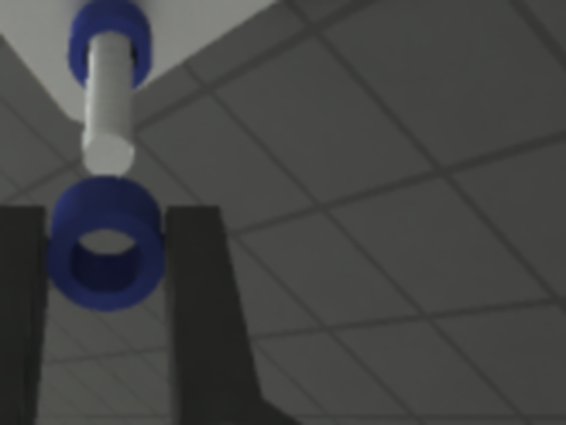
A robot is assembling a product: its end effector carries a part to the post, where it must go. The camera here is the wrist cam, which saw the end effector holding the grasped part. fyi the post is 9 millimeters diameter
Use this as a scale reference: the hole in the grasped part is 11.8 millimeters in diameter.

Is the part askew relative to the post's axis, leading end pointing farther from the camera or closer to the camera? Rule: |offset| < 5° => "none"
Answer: none
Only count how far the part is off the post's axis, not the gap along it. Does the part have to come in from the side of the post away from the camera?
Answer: Yes
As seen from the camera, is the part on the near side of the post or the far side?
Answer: far
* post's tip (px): (108, 156)
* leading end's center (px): (107, 224)
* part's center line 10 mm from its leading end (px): (106, 255)
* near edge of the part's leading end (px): (108, 174)
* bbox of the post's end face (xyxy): [83, 134, 133, 178]
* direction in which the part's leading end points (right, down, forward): [0.01, -0.54, 0.84]
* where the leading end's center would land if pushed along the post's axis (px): (108, 170)
